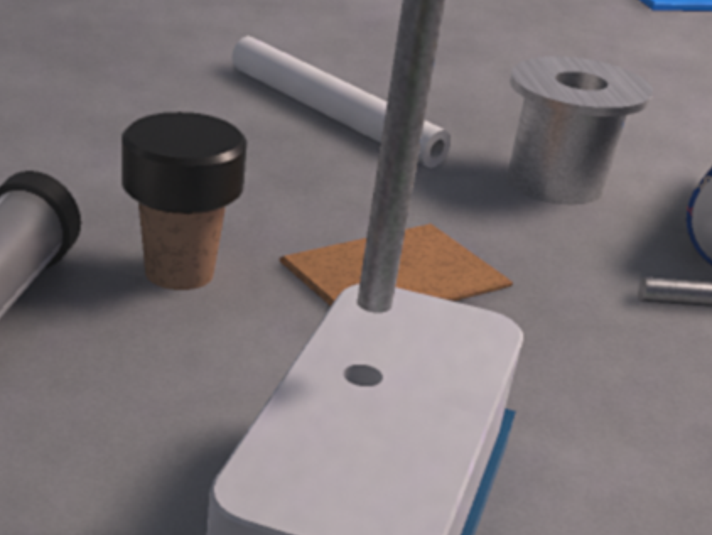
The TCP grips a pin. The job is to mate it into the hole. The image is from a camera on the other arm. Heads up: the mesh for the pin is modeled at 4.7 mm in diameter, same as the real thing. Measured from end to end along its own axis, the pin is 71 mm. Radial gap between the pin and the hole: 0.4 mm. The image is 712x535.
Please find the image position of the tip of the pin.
(374, 303)

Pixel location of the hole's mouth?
(363, 375)

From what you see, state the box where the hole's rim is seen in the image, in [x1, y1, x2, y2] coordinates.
[343, 364, 382, 386]

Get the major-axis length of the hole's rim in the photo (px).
40

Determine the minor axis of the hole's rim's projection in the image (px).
22

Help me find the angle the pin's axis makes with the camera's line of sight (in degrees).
60

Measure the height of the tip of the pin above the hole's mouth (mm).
10.9

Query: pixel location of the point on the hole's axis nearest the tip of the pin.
(374, 306)

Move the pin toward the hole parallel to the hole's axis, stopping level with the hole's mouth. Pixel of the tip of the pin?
(363, 372)

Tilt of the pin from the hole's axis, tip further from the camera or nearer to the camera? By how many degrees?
0°

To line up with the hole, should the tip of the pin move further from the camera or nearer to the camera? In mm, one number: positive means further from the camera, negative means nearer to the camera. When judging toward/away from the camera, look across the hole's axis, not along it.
-0.8
